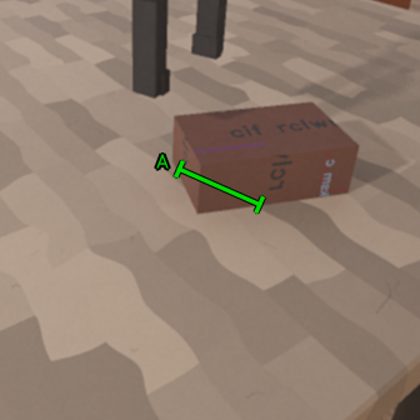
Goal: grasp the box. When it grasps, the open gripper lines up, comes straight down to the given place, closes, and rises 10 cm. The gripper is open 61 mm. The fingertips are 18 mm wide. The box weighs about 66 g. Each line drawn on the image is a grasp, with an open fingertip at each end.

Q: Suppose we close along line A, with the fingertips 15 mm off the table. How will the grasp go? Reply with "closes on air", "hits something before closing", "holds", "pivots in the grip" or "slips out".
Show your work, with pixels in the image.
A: Open fingertips: (179, 169) and (259, 204)
Way in: a finger hits the box at (188, 133).
Answer: hits something before closing
